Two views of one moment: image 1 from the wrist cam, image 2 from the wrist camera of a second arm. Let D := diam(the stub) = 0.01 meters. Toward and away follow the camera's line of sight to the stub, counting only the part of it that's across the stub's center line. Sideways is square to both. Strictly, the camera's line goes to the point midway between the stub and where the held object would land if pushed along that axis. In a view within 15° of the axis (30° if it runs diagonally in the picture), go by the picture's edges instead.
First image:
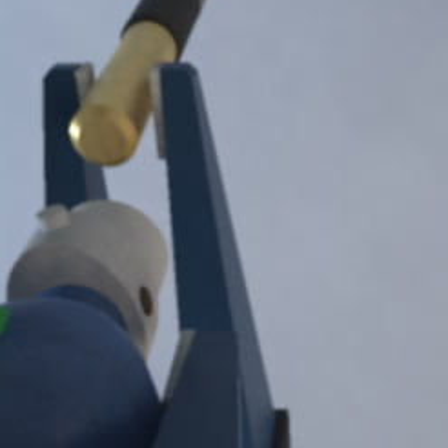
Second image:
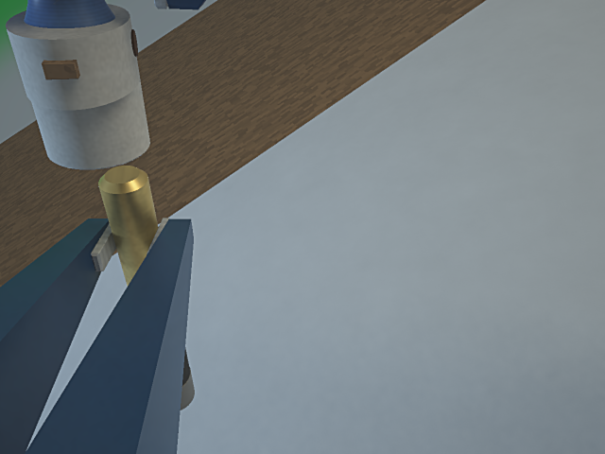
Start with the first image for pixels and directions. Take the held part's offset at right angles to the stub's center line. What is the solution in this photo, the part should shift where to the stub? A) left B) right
A

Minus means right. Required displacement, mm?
7.7 mm

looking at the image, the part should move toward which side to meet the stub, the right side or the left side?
the left side

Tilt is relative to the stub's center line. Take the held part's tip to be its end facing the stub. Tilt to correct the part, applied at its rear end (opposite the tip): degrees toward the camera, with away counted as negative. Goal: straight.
-3°

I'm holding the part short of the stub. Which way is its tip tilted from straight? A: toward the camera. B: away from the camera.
B

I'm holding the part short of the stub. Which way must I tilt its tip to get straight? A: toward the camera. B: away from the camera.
A

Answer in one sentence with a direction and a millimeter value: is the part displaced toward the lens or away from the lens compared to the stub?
It is displaced 8.9 mm away from the lens.

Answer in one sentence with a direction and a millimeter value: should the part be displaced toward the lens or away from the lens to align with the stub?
It should be displaced 8.9 mm toward the lens.
